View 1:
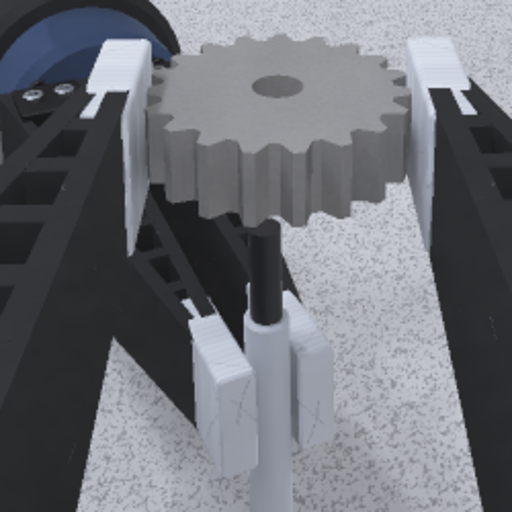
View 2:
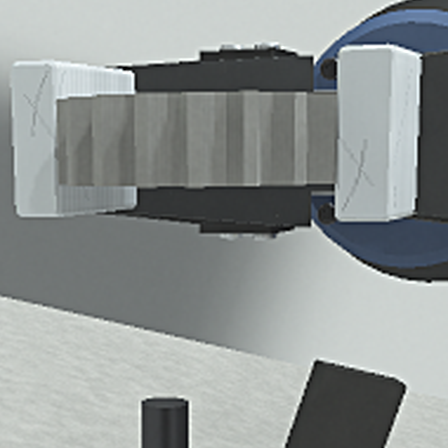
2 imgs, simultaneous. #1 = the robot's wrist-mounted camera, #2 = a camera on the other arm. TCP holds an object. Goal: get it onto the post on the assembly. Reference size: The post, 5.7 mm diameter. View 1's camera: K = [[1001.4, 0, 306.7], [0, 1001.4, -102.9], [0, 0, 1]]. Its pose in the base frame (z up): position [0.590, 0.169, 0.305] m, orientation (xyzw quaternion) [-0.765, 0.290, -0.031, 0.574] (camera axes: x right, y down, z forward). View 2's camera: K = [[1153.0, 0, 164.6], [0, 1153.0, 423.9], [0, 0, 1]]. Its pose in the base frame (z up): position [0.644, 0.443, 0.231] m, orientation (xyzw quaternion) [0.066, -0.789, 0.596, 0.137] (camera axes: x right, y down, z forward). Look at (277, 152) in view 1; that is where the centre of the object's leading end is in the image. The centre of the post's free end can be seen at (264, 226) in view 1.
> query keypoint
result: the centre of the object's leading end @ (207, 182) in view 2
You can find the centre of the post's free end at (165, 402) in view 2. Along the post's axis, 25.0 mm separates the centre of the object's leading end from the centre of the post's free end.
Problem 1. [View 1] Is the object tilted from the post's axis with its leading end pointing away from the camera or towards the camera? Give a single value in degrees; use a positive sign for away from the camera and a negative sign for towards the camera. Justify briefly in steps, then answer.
If it were straight, the object would be seen about 61° from end-on
It's seen about 61° from end-on
Its back end leans 61 - 61 = 0°
So: 0

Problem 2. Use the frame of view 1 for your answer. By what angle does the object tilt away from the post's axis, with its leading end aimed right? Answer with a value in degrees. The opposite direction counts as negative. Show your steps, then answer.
Leading end at (277, 152)
10 mm back along its center line: (277, 89)
If it were straight, that would be at (276, 89)
The difference has a component of 1.1 px right
At about 6.96 px/mm, that's 1.1 / 6.96 = 0.2 mm
Its back end leans asin(0.2 / 10) = 1° that way, so its leading end points left
So: -1

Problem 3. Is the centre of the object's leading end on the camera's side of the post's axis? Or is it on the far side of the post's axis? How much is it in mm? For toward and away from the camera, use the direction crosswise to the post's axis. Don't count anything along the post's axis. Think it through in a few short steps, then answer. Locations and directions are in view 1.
View 1: leading end at (277, 152), post at (264, 226)
View 2: leading end at (207, 182), post at (165, 402)
Let g be the gap along the axis, d the offset away from view 1's camera, and s the offset to the right in view 1
s ≈ 2.4 mm
In view 1 it looks 10.3 mm out along the axis: 0.84 g + 0.54 d = 10.3
In view 2 it looks 28.7 mm out along the axis: 0.97 g - 0.21 d + 0.09 s = 28.7
Solving: g = 25.1 mm, d = -19.9 mm
So: Camera's side, 19.9 mm

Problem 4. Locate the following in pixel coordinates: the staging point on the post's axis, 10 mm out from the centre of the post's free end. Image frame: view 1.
(263, 174)

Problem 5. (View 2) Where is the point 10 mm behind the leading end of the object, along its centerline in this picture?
(207, 103)

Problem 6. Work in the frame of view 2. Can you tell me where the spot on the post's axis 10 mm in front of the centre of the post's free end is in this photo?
(165, 319)

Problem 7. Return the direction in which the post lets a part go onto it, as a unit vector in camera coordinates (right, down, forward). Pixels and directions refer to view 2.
[0.00, 0.97, 0.24]

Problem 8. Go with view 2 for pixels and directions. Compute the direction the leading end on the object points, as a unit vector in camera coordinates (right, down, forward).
[0.01, 0.97, 0.23]

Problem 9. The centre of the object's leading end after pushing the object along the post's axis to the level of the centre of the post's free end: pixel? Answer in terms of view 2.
(205, 370)

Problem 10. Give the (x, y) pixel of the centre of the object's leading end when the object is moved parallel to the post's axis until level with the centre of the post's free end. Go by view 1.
(280, 300)
